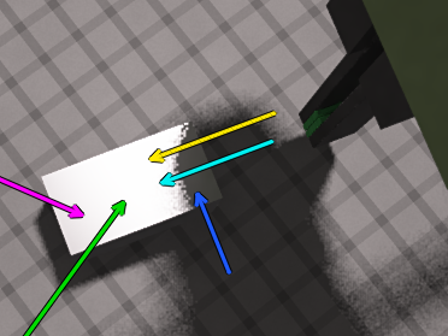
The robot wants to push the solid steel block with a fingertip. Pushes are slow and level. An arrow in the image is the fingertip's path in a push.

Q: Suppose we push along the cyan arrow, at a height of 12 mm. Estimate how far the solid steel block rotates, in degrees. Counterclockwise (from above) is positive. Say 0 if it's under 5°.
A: 0

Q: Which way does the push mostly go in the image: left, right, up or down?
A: left

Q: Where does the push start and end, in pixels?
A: From [271, 141] to [162, 182]
